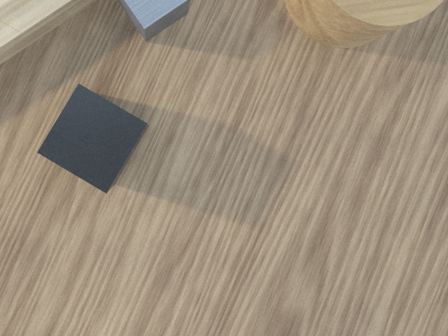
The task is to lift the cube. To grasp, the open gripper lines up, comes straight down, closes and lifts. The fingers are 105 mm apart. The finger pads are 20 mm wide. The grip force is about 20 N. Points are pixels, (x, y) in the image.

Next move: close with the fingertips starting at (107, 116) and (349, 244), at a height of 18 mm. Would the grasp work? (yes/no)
no
